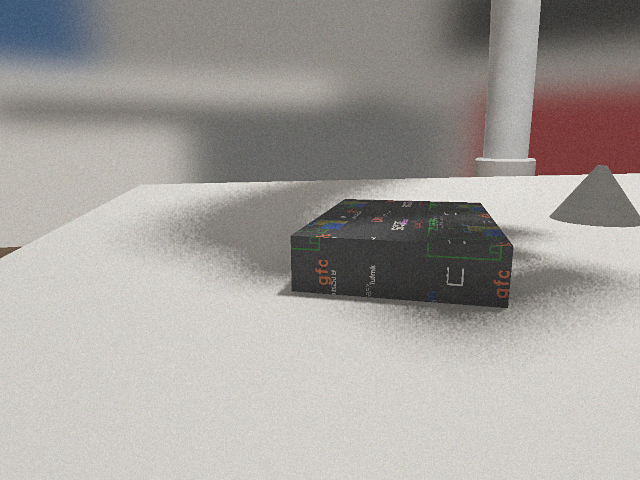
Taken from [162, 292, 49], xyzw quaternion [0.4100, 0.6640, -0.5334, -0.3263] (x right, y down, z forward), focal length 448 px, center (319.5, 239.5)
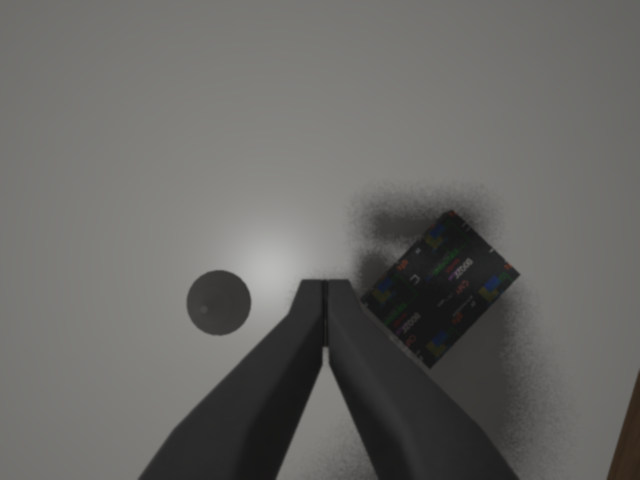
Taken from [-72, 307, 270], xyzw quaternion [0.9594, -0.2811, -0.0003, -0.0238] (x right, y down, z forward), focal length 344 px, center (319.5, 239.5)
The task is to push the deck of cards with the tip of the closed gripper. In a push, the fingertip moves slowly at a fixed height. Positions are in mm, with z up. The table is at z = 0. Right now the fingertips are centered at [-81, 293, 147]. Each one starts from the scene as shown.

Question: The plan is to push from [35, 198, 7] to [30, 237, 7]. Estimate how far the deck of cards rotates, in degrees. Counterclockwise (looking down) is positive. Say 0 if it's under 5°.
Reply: 24

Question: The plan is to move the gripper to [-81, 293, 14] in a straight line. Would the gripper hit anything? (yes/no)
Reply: no

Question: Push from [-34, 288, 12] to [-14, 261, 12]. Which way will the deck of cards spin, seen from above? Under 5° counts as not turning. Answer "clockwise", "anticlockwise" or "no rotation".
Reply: clockwise

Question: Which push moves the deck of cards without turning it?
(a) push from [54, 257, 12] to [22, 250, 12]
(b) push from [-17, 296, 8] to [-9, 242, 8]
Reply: (a)

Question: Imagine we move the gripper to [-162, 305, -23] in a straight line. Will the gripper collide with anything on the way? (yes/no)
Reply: yes

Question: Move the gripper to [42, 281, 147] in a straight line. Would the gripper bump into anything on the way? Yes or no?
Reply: No

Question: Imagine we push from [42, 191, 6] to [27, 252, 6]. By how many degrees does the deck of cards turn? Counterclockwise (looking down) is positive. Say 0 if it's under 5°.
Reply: 34

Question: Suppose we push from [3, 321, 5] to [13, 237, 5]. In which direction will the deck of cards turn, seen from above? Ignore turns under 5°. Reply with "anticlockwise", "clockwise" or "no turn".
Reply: clockwise

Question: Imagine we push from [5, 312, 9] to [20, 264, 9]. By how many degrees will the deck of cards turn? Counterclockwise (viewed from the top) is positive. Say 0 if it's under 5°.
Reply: -26

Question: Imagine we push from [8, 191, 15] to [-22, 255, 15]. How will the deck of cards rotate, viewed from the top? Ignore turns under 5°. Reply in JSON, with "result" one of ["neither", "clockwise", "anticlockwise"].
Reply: {"result": "neither"}

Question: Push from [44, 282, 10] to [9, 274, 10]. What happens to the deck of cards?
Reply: It slides, and turns counterclockwise by about 15° (seen from above).

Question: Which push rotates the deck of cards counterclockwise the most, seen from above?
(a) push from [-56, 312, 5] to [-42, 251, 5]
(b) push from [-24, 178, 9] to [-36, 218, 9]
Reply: (a)

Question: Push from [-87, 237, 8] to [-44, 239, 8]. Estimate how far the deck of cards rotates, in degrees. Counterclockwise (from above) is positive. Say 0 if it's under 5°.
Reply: 0
